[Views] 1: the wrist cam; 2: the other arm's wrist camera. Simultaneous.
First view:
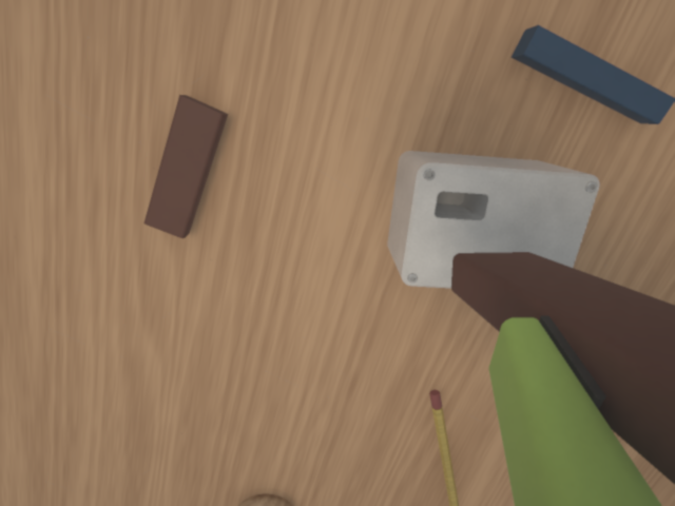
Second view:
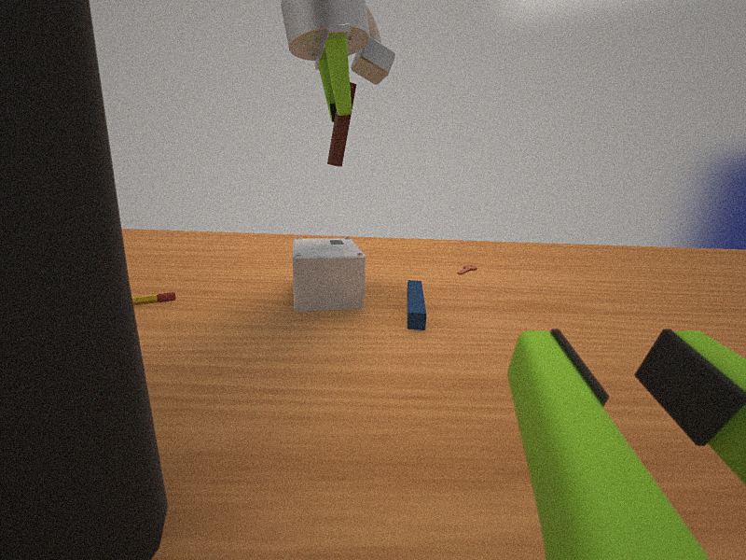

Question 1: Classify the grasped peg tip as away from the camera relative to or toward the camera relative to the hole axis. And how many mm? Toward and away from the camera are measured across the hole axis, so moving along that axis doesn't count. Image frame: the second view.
away, 16.8 mm

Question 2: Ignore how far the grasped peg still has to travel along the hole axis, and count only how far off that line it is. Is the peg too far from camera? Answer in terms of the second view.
Yes

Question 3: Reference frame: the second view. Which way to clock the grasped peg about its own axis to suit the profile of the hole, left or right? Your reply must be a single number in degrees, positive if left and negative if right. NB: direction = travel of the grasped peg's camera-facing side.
+4

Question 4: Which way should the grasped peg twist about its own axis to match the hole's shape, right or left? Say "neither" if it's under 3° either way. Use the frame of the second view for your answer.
left

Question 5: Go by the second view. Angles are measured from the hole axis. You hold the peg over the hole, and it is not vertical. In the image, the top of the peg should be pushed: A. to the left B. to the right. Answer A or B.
A

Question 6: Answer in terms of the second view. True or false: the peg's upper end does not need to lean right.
true

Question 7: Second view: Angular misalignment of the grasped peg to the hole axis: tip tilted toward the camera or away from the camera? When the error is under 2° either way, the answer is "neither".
neither

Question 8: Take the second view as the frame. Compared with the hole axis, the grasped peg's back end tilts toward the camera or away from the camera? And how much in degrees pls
away, 1°
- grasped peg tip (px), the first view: (492, 272)
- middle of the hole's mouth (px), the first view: (461, 206)
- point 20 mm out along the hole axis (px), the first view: (477, 217)
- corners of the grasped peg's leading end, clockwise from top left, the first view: (453, 253), (534, 251), (530, 292), (450, 293)
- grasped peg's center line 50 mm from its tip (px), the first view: (627, 349)
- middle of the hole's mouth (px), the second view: (336, 242)
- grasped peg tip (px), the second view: (334, 165)
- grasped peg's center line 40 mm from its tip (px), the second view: (341, 124)
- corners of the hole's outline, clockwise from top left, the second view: (329, 240), (341, 240), (344, 244), (331, 244)
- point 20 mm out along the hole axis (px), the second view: (336, 223)
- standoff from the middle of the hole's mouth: 77.8 mm
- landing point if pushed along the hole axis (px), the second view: (334, 239)
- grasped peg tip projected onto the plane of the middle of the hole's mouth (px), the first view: (426, 206)

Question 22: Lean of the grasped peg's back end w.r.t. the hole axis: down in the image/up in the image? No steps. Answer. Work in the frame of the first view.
up

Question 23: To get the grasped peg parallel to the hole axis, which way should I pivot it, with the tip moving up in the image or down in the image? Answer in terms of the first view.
up
